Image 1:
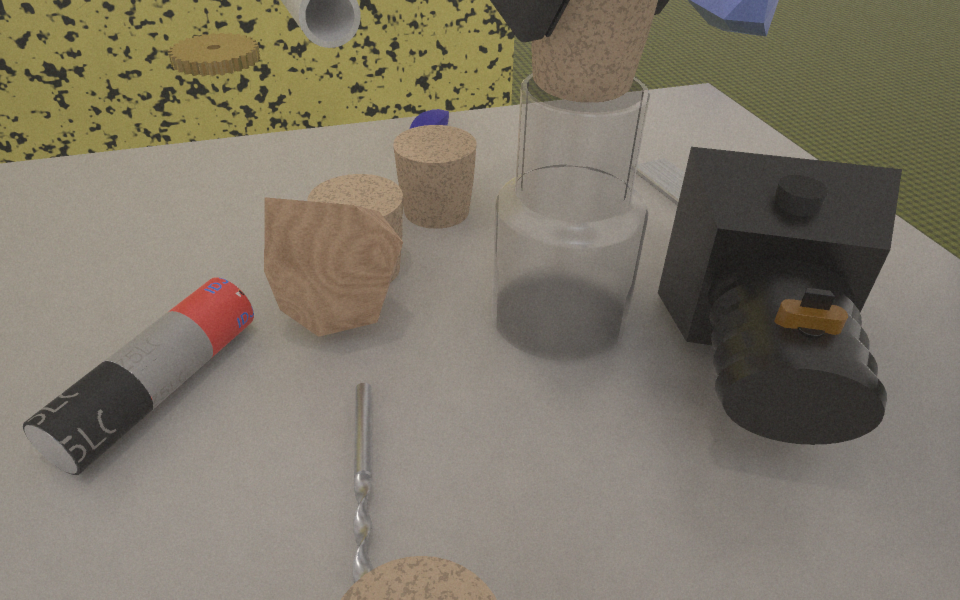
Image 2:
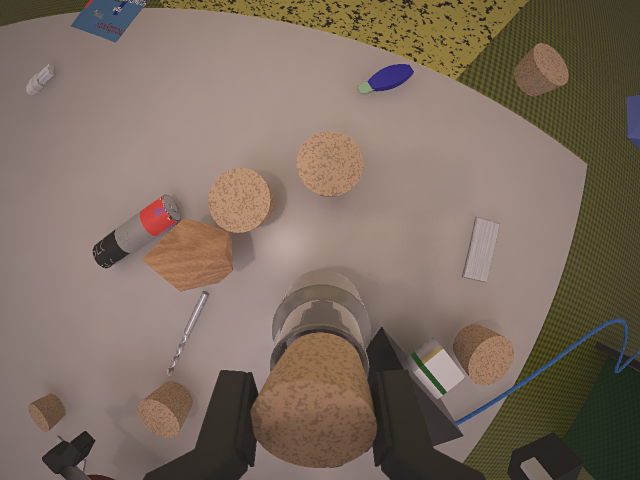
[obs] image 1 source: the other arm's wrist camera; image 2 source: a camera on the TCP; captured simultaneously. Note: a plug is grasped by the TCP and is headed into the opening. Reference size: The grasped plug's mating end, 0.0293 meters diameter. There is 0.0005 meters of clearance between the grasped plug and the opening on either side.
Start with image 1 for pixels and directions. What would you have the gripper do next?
Swing the plug's back end 6 degrees away from the camera, pivoting on its leading end. Move the plug 1 mm right and 2 mm towards the camera. Then guide it straight in.

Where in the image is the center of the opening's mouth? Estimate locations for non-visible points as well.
(585, 87)

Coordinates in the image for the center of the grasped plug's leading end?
(582, 77)

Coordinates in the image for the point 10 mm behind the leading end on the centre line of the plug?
(587, 40)

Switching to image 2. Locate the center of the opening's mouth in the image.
(319, 370)

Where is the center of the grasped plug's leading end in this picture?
(321, 367)

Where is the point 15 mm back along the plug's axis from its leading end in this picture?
(317, 395)

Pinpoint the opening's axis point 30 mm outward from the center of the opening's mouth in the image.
(316, 425)

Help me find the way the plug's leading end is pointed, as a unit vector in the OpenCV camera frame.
[0.10, -0.17, 0.98]

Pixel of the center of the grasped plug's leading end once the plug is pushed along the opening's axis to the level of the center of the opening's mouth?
(321, 364)

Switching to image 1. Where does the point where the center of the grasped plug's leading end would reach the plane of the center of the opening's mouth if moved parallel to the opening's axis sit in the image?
(581, 84)

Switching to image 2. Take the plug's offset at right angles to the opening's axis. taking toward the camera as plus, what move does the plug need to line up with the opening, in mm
-2 mm

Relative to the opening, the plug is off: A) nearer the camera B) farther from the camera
A

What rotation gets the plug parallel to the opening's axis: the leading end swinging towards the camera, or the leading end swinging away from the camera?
away
